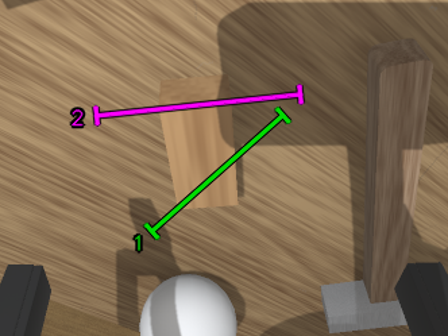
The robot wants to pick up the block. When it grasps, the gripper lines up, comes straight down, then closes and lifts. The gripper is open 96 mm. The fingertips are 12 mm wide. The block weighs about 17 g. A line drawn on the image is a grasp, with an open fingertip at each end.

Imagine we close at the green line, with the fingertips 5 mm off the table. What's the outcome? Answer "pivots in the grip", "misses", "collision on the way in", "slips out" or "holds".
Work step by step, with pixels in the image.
Open fingertips: (151, 231) and (282, 115)
Way in: clear.
The fingers overlap it by 13 mm from their tips.
They meet a corner or a slope.
That's too steep for friction to hold.
Answer: slips out
